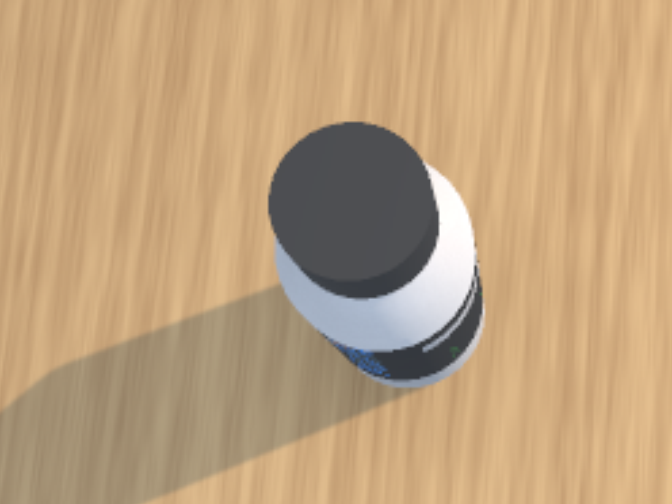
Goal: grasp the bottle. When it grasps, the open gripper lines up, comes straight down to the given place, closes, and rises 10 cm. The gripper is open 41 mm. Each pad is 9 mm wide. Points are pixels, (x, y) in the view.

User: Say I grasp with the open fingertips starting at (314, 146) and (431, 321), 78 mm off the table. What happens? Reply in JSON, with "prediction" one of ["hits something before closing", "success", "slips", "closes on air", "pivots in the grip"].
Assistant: {"prediction": "success"}
